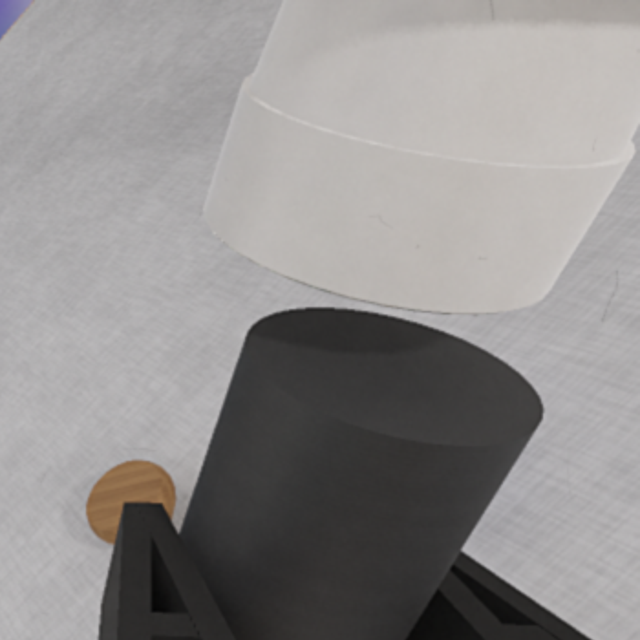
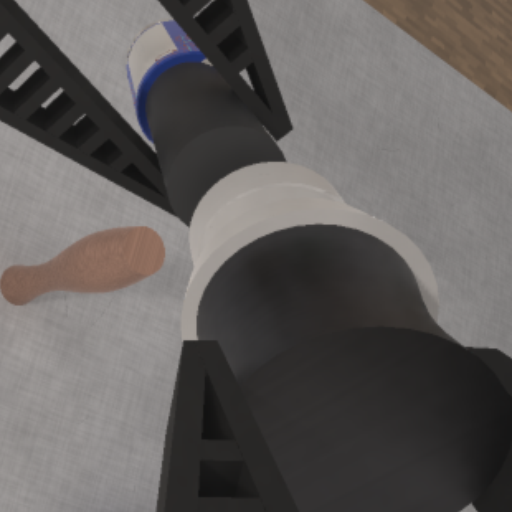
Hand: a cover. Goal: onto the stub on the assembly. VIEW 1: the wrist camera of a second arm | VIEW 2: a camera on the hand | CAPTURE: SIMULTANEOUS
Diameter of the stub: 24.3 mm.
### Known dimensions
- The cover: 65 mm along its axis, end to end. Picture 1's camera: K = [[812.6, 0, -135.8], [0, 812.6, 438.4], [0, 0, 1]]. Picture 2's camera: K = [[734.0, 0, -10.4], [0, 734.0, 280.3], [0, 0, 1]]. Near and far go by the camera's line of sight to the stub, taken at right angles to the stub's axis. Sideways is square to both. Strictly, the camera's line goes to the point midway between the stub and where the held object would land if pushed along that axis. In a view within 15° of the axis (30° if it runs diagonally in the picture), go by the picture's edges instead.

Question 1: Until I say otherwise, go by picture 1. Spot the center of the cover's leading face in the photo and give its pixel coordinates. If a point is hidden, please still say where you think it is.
[364, 240]
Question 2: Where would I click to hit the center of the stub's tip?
[385, 367]
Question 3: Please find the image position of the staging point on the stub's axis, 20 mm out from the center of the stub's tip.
[489, 144]
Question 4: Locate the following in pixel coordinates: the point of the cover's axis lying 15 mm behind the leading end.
[439, 74]
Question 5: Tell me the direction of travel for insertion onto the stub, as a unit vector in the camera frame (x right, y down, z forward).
[-0.02, 0.81, 0.59]
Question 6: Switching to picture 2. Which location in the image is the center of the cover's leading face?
[265, 232]
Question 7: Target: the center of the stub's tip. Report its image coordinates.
[227, 183]
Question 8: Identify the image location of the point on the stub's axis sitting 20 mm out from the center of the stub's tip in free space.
[245, 220]
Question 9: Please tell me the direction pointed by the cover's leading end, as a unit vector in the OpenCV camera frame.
[0.15, -0.46, 0.88]
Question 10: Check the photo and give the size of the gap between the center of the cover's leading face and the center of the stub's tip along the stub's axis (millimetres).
8.0 mm
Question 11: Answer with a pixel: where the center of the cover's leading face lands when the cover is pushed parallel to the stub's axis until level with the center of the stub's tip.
[257, 217]
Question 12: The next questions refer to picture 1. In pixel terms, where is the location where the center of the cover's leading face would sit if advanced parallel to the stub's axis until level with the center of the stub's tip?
[334, 315]
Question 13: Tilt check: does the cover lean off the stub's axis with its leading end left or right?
left
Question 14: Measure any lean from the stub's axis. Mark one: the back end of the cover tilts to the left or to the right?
right
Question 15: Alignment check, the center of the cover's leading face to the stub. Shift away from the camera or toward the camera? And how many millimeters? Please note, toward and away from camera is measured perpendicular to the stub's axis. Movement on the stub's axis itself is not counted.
toward, 8.6 mm
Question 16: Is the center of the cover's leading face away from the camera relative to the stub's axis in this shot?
yes
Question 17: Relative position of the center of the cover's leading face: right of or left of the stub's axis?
left
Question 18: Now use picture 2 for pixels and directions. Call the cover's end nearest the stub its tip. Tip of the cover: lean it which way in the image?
Left
